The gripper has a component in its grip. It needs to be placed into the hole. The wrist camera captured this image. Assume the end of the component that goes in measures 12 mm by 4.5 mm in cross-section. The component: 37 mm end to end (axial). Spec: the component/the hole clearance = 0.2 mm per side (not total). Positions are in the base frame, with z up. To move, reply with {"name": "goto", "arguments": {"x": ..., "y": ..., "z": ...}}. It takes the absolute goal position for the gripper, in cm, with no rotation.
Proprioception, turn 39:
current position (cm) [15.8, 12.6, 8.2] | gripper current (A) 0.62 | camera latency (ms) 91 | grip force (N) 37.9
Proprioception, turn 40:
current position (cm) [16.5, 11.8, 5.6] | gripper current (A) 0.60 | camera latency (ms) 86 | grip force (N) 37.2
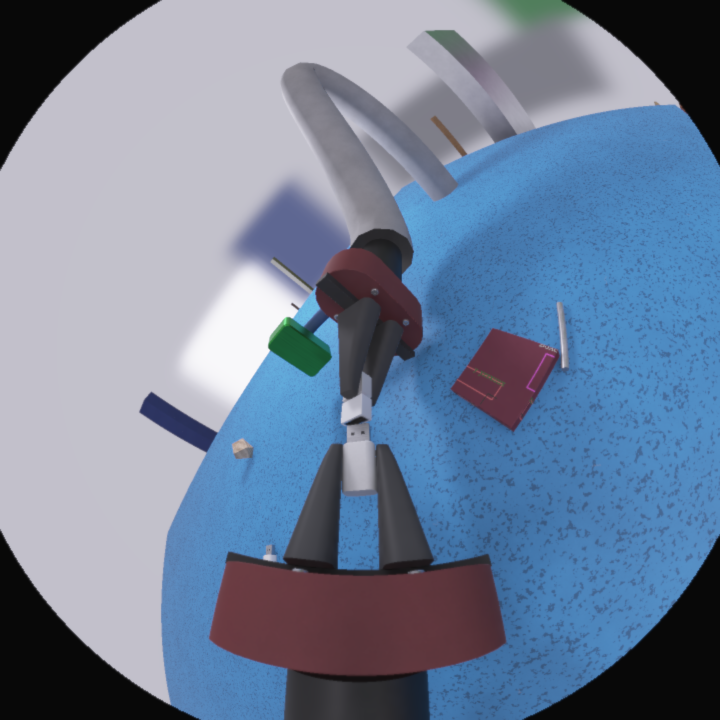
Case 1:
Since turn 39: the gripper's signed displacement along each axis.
[0.7, -0.8, -2.6]
